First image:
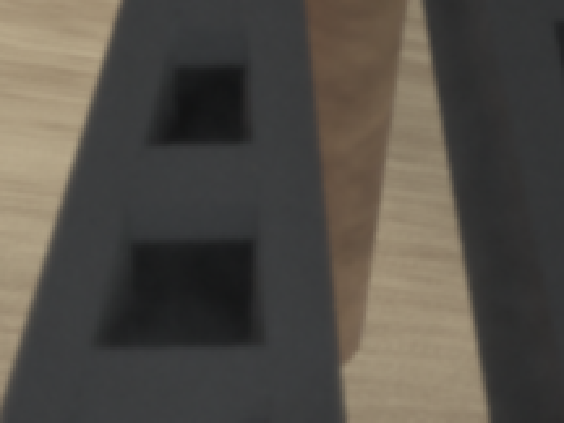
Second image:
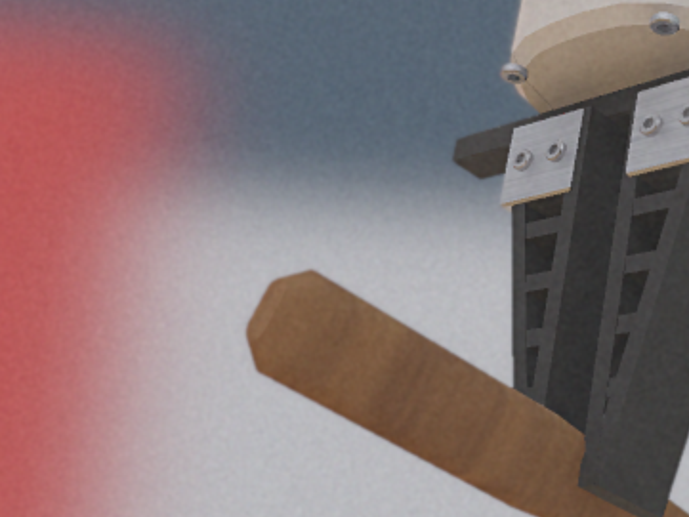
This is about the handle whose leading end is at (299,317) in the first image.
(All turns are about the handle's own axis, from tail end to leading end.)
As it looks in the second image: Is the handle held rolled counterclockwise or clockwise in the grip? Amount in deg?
clockwise, 22°
